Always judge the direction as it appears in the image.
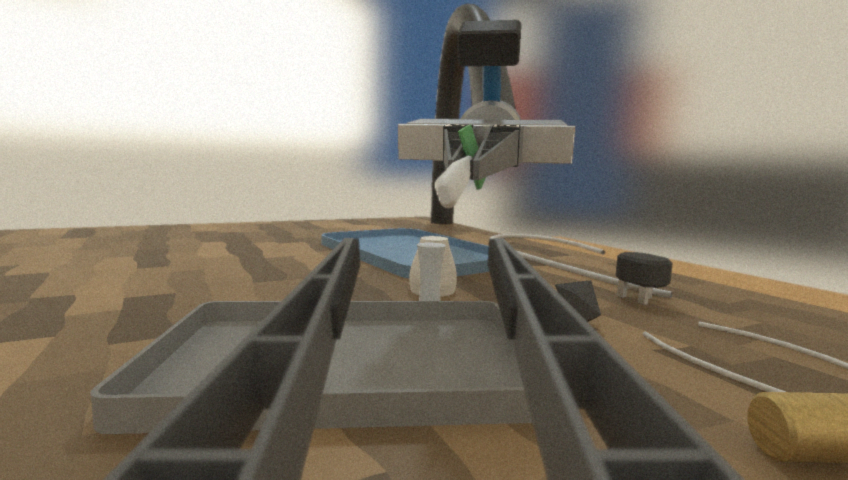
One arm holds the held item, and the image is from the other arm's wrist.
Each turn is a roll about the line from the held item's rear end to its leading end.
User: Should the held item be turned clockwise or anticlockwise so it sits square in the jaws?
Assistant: Clockwise
